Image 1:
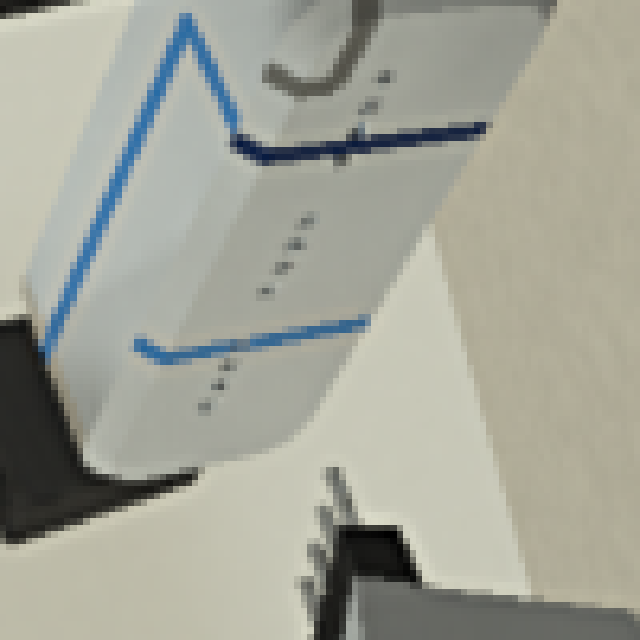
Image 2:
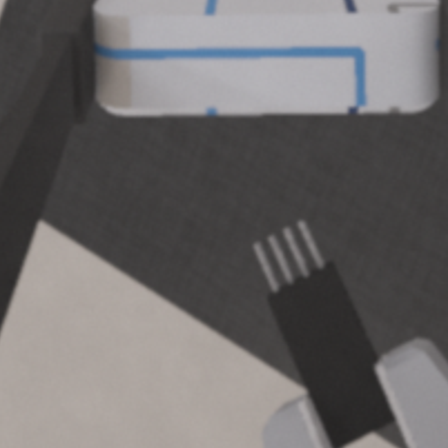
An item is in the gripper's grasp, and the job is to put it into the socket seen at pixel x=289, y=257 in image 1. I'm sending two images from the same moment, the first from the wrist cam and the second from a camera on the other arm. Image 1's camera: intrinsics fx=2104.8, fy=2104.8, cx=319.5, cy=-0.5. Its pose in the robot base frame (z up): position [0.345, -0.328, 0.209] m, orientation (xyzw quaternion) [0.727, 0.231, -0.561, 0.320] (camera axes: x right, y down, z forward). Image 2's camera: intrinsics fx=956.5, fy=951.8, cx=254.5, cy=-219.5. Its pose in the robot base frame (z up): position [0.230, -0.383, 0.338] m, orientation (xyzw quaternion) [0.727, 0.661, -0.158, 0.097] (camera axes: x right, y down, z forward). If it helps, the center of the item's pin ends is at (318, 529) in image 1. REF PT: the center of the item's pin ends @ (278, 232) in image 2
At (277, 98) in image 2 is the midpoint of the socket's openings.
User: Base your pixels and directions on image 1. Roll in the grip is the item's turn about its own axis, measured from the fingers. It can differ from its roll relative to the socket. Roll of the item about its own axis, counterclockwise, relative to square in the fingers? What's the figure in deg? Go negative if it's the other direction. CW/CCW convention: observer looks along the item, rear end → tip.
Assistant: -4

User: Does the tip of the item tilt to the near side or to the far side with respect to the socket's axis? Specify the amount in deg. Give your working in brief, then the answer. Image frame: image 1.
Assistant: If it were straight, the item would be seen about 69° from end-on
It's seen about 38° from end-on
Its rear end leans 69 - 38 = 31° to the near side, so its tip points to the far side
So: far side, 31°

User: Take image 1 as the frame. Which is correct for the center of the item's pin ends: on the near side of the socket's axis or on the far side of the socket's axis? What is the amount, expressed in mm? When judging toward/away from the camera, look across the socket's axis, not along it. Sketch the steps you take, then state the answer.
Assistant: Image 1: tip at (318, 529), socket at (289, 257)
Image 2: tip at (278, 232), socket at (277, 98)
Let g be the gap along the axis, d the offset away from image 1's camera, and s the offset to the right in image 1
s ≈ -5.3 mm
In image 1 it looks 15.0 mm out along the axis: 0.88 g + 0.47 d + 0.01 s = 15.0
In image 2 it looks -0.1 mm across the axis (right is positive): -0.86 d + 0.51 s = -0.1
Solving: g = 18.7 mm, d = -3.0 mm
So: near side, 3.0 mm

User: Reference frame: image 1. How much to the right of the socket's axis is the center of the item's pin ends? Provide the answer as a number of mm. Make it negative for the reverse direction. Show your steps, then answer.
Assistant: Tip at (318, 529), socket at (289, 257)
Gap along the axis ≈ 18.7 mm
Pushed straight in, it lands at (205, 271)
Its miss has a component of 83.1 px left
Scale that way ≈ 15.65 px/mm
Offset = 83.1 / 15.65 = 5.3 mm
So: -5.3
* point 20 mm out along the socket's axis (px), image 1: (417, 527)
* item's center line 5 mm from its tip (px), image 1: (338, 582)
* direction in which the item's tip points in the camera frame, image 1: [-0.22, -0.37, 0.90]
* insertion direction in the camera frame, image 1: [-0.39, -0.74, 0.55]
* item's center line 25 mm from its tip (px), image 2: (353, 398)
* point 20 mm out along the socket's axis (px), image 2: (279, 219)
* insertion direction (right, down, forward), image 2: [-0.01, -1.00, -0.06]
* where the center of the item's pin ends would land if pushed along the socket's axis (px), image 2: (277, 114)

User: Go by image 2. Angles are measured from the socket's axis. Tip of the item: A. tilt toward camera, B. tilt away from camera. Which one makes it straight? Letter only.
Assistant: A

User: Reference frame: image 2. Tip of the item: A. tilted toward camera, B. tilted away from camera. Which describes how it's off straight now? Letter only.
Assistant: B
